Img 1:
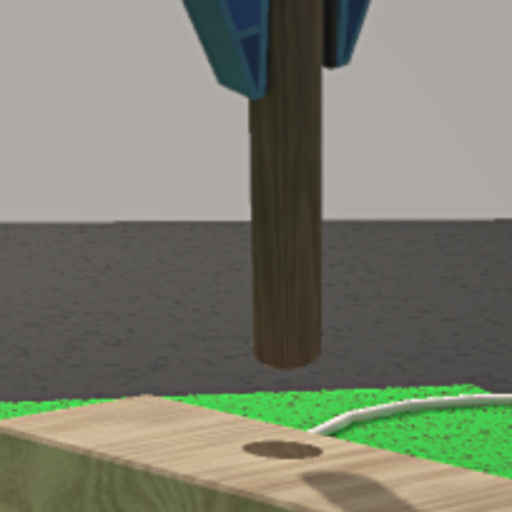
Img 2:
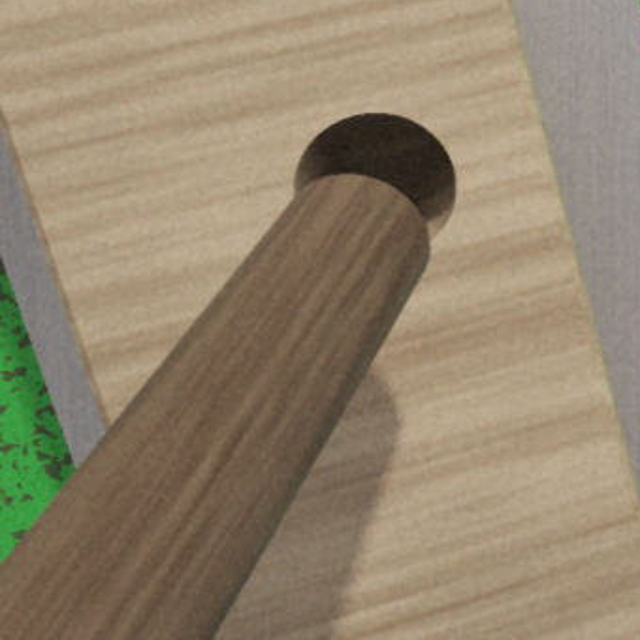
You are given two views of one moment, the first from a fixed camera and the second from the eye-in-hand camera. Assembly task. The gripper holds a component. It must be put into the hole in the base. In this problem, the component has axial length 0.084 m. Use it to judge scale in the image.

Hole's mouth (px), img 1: [282, 449]
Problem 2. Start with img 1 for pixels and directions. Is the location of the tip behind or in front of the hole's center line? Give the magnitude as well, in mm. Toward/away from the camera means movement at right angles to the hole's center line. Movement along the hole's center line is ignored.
Behind, 0.4 mm
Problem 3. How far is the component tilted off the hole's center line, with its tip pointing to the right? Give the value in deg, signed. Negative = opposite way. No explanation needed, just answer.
4
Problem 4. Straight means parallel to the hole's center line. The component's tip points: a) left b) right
b
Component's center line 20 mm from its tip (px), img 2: [277, 357]
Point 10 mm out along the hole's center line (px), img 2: [369, 213]
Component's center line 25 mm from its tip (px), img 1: [286, 240]
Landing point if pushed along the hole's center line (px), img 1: [280, 449]
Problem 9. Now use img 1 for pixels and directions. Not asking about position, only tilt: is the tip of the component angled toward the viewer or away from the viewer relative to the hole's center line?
Away
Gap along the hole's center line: 18.5 mm
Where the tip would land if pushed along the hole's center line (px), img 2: [375, 183]
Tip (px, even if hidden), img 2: [361, 232]
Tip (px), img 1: [287, 356]
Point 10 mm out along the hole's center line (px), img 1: [286, 399]
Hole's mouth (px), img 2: [376, 188]
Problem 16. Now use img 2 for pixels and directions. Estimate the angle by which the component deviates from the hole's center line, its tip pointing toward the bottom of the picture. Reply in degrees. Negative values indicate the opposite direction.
-13
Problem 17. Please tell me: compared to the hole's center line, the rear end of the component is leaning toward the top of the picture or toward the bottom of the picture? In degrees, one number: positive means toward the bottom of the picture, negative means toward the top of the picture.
13
